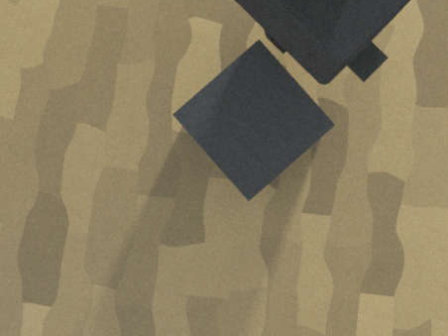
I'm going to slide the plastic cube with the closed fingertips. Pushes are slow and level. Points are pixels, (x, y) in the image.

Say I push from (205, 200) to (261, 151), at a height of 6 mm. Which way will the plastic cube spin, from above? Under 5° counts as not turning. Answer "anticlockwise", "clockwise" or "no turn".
anticlockwise
